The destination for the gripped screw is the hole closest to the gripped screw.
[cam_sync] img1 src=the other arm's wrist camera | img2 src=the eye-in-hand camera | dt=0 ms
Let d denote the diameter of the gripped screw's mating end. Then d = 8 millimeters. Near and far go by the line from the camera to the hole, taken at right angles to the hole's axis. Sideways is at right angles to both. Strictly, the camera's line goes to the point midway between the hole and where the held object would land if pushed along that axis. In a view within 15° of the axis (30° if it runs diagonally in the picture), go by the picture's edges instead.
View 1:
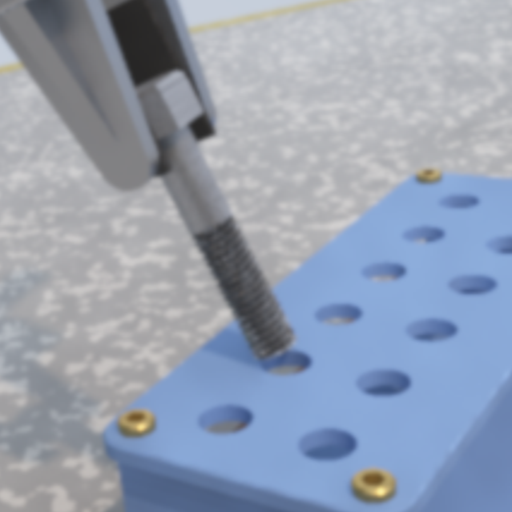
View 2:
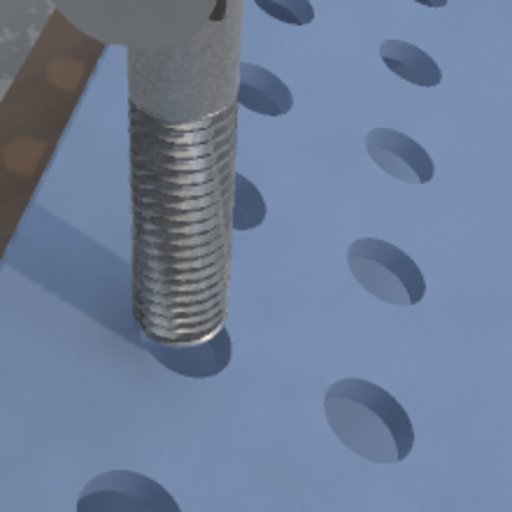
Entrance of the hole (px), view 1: (286, 362)
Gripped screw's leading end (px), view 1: (276, 348)
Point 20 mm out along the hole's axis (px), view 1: (274, 250)
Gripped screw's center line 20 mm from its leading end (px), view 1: (221, 243)
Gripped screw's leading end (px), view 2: (180, 313)
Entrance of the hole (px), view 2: (185, 336)
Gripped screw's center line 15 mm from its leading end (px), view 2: (181, 179)
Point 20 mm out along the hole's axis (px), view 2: (287, 171)
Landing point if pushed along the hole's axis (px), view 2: (169, 330)
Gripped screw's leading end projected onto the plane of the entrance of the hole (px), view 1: (277, 361)
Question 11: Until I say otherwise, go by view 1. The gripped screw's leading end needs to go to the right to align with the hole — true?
Yes
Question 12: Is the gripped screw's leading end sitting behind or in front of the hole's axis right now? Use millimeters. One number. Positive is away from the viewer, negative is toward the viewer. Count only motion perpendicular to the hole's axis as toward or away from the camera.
0.6
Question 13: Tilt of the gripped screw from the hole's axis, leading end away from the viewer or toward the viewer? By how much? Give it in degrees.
6.8° toward
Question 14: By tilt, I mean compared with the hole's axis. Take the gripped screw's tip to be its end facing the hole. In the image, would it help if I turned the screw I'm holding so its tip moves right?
No
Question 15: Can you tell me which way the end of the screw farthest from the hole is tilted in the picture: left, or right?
Left
